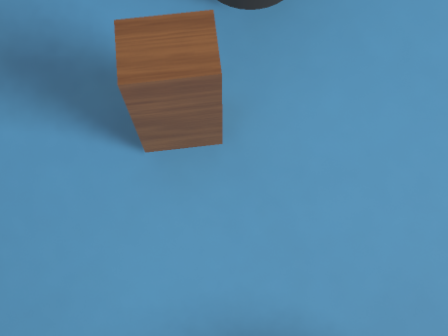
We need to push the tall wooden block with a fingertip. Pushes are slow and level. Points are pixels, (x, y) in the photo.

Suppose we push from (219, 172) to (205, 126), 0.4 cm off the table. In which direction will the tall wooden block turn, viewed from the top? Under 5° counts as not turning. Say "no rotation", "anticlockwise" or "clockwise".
anticlockwise

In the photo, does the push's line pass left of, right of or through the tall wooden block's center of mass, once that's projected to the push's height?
Right of it

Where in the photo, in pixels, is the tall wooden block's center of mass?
(175, 89)

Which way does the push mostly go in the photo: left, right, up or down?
up
